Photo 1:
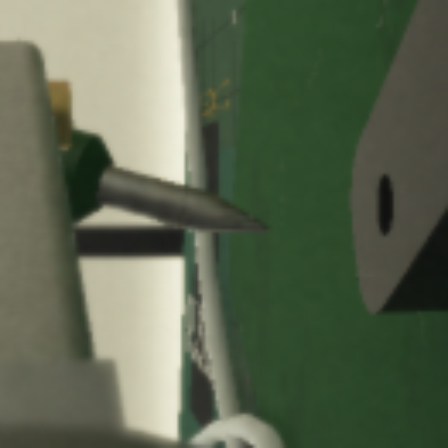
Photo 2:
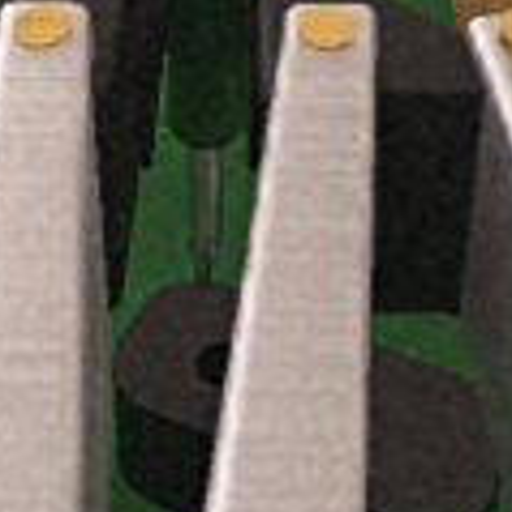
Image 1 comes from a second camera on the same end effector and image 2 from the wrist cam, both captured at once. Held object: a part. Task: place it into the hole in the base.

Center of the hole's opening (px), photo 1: (385,205)
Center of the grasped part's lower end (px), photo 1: (267,228)
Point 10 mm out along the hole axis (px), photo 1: (280,207)
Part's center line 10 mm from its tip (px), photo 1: (165,201)
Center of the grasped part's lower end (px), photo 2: (203,294)
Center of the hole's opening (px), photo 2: (220,364)
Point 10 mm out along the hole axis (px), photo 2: (219,296)
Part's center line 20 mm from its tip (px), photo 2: (206,106)
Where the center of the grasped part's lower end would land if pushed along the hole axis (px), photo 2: (204,371)
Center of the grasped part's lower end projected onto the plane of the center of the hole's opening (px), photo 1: (384,226)
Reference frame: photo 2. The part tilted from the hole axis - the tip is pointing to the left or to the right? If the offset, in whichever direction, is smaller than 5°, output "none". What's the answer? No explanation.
none
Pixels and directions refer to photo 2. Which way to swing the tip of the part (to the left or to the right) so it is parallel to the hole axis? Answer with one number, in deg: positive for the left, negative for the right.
-1.8
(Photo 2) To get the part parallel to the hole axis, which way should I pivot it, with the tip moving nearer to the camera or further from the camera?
Further
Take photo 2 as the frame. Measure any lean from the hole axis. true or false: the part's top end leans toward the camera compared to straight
false
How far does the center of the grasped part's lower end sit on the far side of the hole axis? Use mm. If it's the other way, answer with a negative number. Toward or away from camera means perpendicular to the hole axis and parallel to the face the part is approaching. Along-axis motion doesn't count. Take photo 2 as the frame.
-1
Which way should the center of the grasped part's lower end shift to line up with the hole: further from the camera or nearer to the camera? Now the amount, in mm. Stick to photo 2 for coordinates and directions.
1 mm further
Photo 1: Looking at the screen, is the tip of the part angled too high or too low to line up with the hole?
Too low
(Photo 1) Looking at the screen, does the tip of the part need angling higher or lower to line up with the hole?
Higher
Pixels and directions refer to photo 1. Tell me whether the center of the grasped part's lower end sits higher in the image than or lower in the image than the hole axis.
Lower
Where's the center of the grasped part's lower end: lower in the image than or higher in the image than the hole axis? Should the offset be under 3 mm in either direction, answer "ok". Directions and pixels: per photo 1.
ok
